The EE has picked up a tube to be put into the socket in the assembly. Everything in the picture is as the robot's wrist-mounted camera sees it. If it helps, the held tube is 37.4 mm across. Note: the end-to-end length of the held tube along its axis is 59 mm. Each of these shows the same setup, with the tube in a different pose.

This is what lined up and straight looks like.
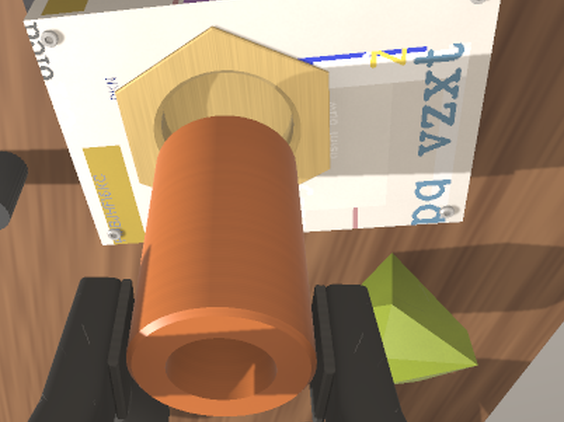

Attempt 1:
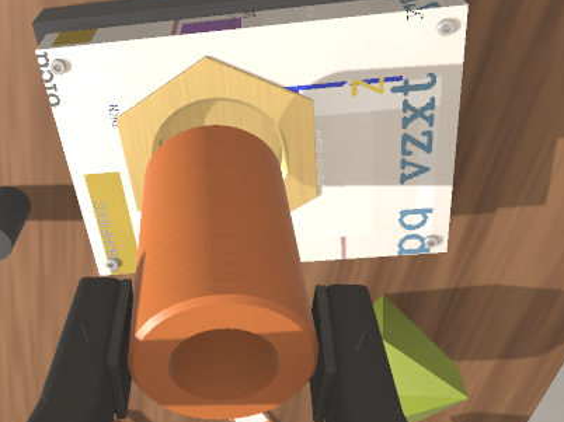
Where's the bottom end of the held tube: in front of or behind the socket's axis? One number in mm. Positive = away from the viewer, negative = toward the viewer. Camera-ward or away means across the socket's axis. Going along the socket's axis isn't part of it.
-6
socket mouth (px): [220, 159]
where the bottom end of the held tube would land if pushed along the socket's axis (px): [216, 141]

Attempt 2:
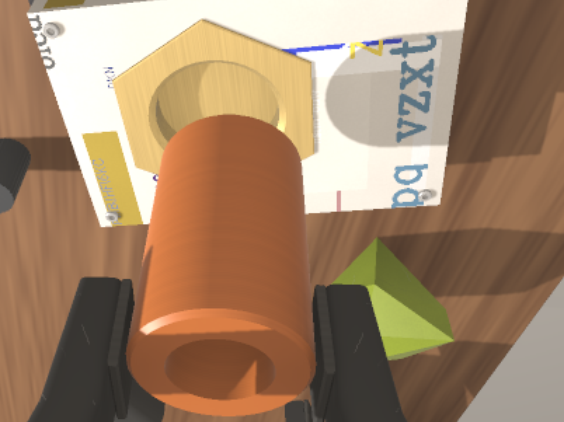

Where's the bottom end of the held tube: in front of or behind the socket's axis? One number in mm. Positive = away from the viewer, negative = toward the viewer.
-5
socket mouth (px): [217, 119]
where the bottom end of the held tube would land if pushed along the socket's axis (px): [232, 106]
